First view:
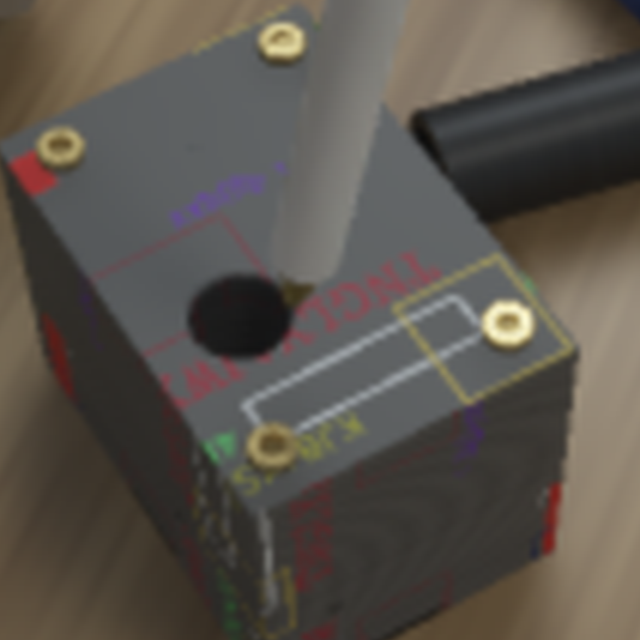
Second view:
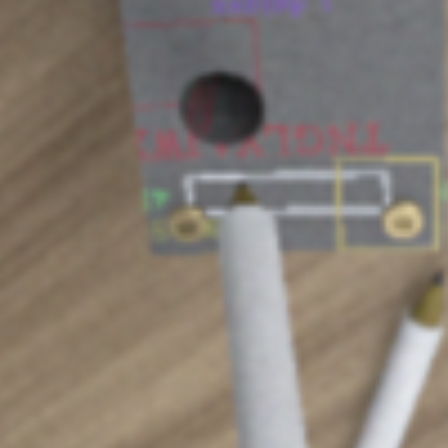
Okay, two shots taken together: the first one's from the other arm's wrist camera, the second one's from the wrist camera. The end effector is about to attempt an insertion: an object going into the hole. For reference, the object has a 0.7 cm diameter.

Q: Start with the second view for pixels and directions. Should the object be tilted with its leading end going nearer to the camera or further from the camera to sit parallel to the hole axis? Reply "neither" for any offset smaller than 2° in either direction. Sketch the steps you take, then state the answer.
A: If it were straight, the object would be seen about 31° from end-on
It's seen about 35° from end-on
Its tail end leans 35 - 31 = 4° further from the camera, so its leading end points nearer to the camera
Answer: further

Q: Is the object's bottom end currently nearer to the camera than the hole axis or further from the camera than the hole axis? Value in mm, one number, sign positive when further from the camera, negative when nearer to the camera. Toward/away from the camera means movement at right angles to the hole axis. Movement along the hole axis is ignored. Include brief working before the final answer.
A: The second view: leading end at x=240, y=180, hole at x=221, y=110
The first view: leading end at x=290, y=312, hole at x=239, y=315
Let g be the gap along the axis, d the offset away from the second view's camera, and s the offset to the right in the second view
s ≈ 4.0 mm
In the second view it looks 8.3 mm out along the axis: 0.47 g + 0.88 d - 0.02 s = 8.3
In the first view it looks -0.2 mm out along the axis: 0.57 g - 0.8 d + 0.18 s = -0.2
Solving: g = 6.7 mm, d = 5.9 mm
Answer: 5.9

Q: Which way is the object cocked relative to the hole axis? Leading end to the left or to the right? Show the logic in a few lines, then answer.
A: Leading end at x=240, y=180
30 mm back along its center line: x=258, y=332
If it were straight, that would be at x=219, y=315
The difference has a component of 42.0 px to the right
At about 8.98 px/mm, that's 42.0 / 8.98 = 4.7 mm
Its tail end leans asin(4.7 / 30) = 9° that way, so its leading end points to the left
Answer: left

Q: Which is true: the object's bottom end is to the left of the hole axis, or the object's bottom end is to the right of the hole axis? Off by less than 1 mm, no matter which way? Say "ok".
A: right
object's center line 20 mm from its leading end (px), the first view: x=318, y=195
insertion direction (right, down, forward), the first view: [-0.01, 0.35, 0.94]
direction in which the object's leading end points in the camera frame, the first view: [-0.18, 0.34, 0.92]
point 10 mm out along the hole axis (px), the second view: x=213, y=148
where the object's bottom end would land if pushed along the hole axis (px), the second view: x=245, y=154
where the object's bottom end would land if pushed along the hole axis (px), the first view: x=293, y=349
